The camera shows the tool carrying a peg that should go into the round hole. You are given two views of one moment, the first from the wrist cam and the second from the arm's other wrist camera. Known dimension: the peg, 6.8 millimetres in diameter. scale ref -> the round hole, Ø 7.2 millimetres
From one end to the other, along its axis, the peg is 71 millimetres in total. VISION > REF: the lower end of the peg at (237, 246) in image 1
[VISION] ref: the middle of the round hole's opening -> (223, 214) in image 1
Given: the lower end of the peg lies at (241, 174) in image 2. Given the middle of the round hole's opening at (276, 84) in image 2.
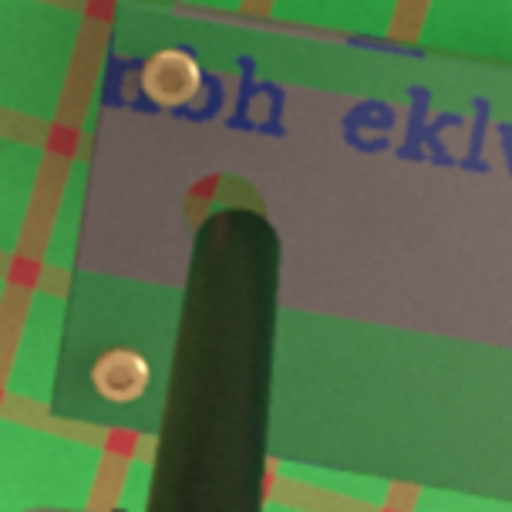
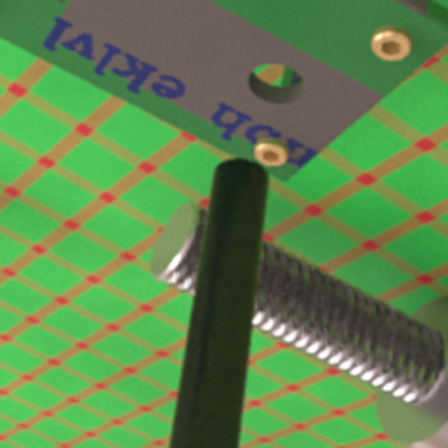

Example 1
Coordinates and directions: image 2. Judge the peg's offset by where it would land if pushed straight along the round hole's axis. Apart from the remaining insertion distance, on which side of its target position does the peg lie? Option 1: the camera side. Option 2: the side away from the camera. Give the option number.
2
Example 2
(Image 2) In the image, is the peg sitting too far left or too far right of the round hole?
Left
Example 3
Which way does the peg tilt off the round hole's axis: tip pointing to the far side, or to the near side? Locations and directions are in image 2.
far side
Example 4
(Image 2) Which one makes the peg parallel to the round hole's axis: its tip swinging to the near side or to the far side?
near side
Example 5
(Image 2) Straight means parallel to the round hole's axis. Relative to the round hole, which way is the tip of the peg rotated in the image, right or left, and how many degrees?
Left, 3 degrees
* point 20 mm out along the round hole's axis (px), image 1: (216, 315)
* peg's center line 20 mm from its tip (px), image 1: (220, 382)
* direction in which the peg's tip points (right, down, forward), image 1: [0.10, -0.23, 0.97]
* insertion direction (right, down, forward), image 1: [0.07, -0.17, 0.98]
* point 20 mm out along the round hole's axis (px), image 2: (252, 212)
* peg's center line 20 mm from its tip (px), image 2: (222, 317)
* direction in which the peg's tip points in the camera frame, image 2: [0.15, -0.71, 0.69]
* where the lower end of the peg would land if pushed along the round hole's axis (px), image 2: (258, 92)
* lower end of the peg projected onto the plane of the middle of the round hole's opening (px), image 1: (240, 184)
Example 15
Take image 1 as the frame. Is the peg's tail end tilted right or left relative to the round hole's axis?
left
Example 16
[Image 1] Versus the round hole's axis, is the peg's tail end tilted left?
yes
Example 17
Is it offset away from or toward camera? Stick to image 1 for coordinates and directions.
Toward
